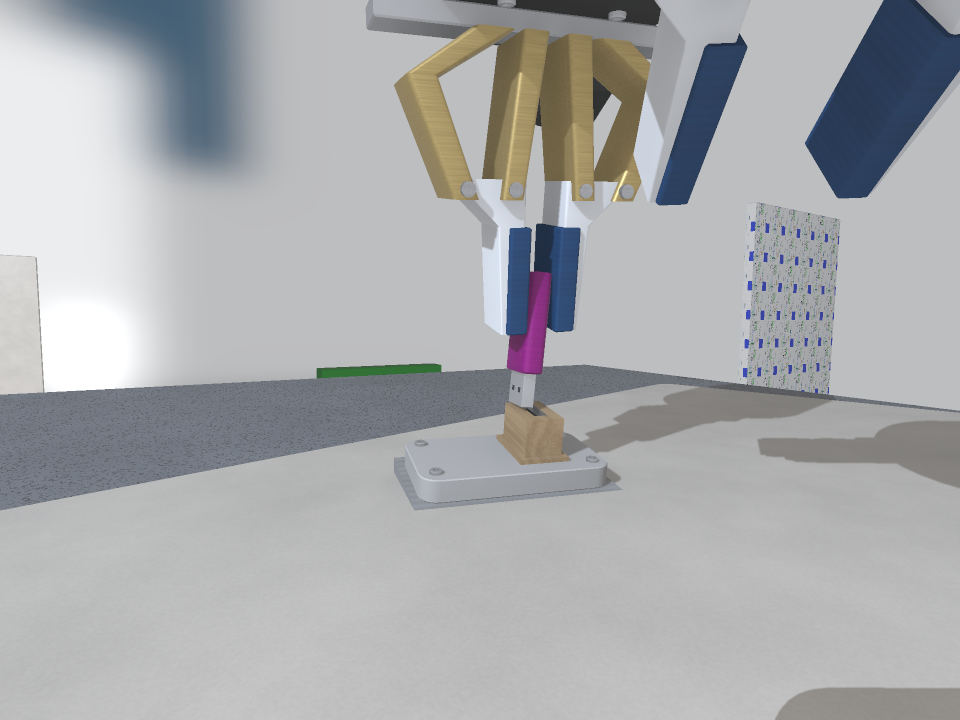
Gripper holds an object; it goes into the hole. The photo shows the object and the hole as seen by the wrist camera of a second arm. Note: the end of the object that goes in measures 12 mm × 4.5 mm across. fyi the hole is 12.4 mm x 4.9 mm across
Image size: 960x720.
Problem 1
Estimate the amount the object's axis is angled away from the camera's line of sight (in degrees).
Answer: 81°
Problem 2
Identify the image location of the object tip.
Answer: [520, 404]
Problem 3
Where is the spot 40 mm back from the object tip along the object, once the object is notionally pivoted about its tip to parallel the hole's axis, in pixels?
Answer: [528, 292]
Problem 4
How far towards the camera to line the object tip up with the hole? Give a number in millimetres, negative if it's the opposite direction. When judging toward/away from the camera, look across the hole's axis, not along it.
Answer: 2
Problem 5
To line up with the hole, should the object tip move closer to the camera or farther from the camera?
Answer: Closer
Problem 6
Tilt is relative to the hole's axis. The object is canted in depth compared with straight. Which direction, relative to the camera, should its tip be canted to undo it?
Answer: Away from the camera
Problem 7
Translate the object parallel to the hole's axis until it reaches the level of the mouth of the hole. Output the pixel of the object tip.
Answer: [520, 407]
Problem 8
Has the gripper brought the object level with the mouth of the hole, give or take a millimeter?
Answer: Yes
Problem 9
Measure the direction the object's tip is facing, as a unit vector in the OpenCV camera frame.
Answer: [-0.09, 0.99, 0.08]
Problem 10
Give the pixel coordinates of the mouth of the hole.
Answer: [533, 410]
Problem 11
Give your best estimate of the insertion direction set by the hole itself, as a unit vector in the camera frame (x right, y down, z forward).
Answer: [-0.05, 0.98, 0.21]
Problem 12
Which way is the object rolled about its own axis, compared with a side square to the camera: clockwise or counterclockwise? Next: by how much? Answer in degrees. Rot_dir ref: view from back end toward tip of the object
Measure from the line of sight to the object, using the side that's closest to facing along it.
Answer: Counterclockwise, 24°
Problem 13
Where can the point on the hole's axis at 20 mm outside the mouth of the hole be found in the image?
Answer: [537, 354]
